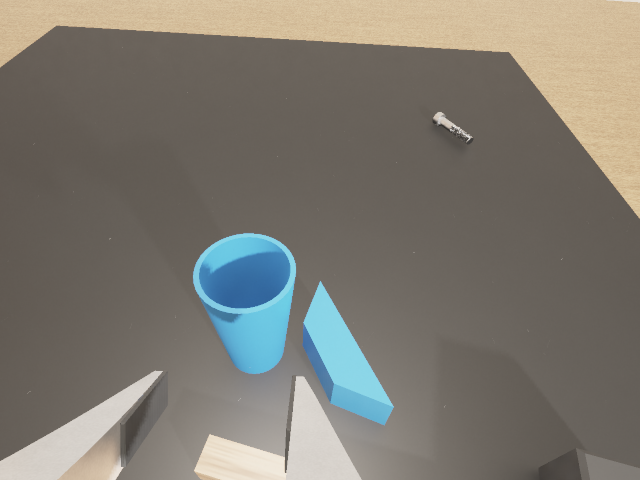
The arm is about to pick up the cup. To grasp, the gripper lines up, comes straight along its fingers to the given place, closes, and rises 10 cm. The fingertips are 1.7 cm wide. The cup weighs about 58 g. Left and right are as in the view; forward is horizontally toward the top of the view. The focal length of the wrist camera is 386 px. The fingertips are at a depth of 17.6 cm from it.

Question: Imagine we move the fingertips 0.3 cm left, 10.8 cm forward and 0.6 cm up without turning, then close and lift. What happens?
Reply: The fingers miss it, and close on air.

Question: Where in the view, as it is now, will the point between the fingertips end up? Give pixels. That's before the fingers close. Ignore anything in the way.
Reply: [250, 216]
